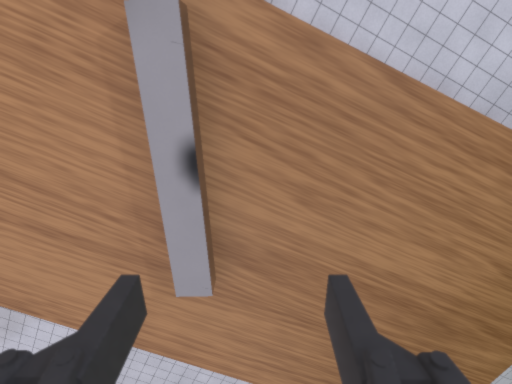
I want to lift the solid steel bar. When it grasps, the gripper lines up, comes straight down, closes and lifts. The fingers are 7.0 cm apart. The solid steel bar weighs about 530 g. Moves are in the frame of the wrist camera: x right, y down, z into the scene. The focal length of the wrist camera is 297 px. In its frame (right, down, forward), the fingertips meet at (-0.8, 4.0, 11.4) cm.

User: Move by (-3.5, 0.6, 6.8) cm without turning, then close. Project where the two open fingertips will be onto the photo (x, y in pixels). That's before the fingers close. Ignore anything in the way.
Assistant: (127, 266) and (241, 266)

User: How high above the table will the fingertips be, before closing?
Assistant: 2.0 cm

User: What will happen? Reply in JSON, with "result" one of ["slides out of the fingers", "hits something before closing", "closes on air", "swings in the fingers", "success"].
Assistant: {"result": "closes on air"}

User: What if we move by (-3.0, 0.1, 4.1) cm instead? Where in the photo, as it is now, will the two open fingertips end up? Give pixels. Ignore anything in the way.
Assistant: (116, 269) and (250, 270)

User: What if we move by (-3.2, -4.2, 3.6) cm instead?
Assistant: (107, 187) and (246, 186)
